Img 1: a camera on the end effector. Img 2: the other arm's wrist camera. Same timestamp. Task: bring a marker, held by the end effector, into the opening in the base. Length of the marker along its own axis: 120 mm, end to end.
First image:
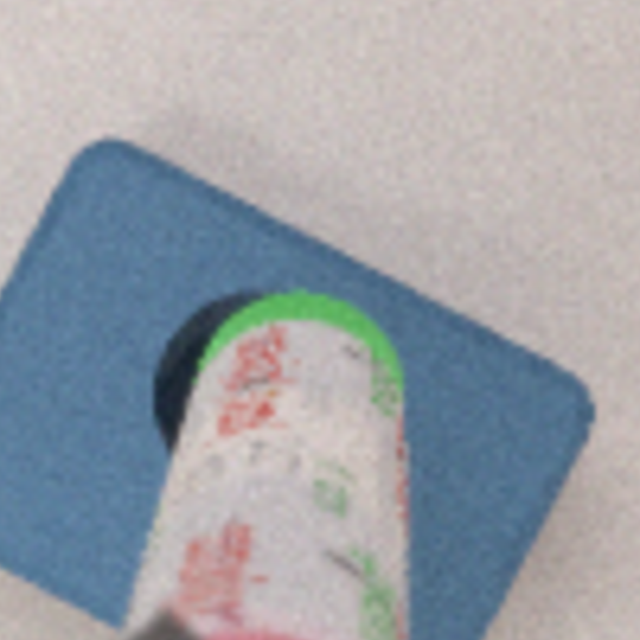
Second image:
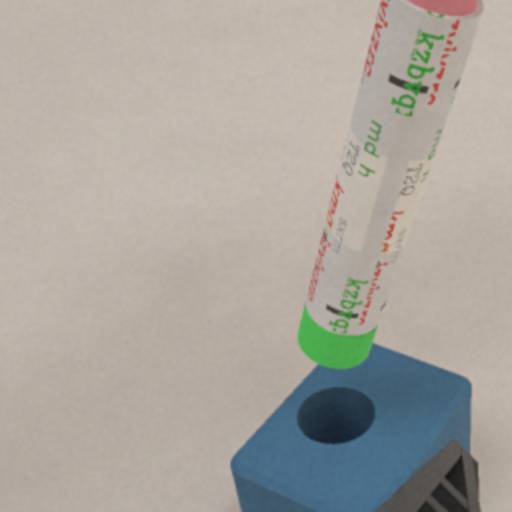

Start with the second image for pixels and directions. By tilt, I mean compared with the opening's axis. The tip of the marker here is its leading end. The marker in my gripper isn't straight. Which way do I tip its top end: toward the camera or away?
Away from the camera.

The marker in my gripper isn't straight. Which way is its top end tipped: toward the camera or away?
Toward the camera.

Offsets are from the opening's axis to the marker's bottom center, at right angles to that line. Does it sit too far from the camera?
Yes.

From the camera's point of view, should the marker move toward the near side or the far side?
Toward the near side.

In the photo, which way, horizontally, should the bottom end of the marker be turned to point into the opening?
Right

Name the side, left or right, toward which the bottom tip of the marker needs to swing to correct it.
right
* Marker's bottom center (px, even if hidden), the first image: (300, 391)
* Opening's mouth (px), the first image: (259, 396)
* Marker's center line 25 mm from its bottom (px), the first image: (290, 467)
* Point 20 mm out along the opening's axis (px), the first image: (259, 383)
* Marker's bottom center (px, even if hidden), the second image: (333, 344)
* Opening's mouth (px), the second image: (336, 414)
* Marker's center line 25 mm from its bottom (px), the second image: (356, 264)
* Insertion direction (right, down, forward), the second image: [0.01, 0.74, 0.67]
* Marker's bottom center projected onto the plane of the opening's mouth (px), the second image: (340, 404)
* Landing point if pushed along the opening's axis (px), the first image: (297, 404)

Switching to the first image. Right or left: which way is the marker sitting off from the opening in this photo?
right

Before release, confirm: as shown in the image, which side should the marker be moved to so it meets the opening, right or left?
Left

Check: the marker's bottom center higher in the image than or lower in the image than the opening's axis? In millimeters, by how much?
1 mm lower

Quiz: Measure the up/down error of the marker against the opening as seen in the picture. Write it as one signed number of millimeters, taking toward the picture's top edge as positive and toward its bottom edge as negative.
-1 mm

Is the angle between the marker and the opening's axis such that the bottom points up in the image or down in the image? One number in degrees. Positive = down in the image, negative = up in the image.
-16

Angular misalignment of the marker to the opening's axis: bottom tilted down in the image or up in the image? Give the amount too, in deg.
16° up
